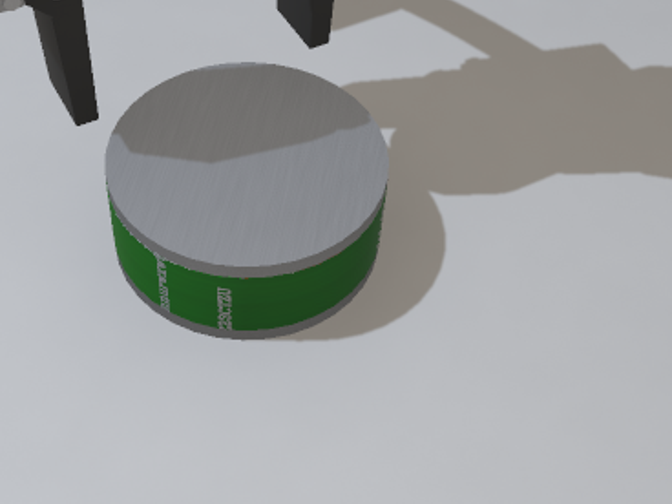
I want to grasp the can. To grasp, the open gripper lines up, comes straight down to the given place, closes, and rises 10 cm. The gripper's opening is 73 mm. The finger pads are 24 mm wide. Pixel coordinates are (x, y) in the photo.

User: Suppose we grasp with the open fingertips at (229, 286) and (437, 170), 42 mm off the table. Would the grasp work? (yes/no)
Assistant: no
